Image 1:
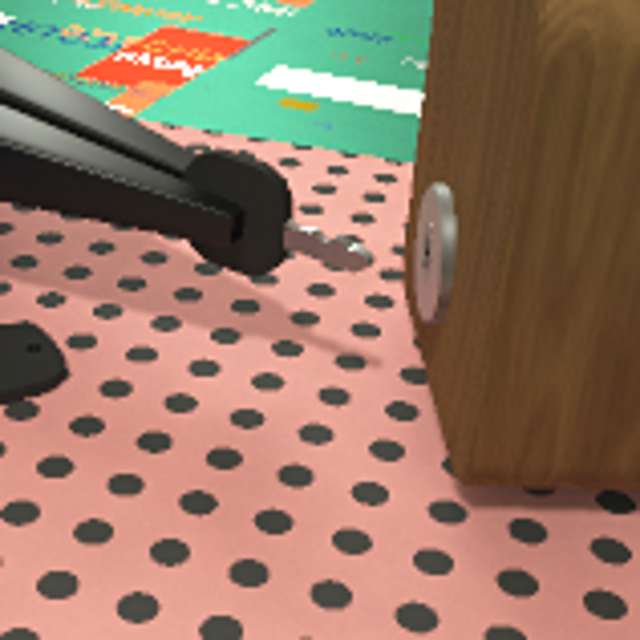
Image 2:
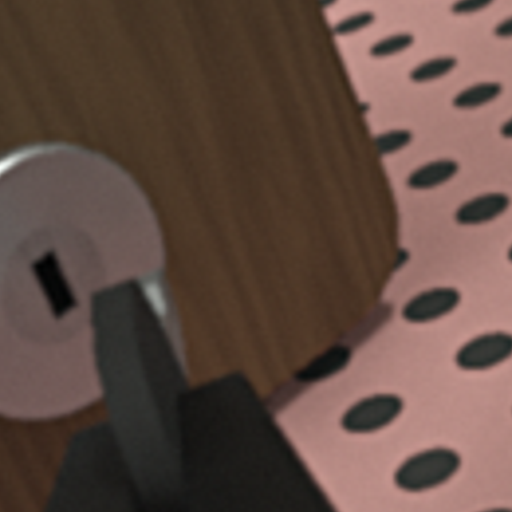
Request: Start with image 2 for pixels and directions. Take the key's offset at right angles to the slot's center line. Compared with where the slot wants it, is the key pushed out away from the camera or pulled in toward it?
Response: Pushed out

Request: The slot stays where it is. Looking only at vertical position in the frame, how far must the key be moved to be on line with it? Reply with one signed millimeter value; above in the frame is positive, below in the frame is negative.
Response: -3.2 mm

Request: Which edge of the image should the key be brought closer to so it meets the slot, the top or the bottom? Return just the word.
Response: bottom

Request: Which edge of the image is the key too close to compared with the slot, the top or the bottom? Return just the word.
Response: top

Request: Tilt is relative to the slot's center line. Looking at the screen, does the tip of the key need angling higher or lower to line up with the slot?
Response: Lower

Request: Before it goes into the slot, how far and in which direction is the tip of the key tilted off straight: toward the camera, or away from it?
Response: 26° away from the camera

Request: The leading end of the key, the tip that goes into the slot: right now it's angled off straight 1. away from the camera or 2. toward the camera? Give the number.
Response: 1
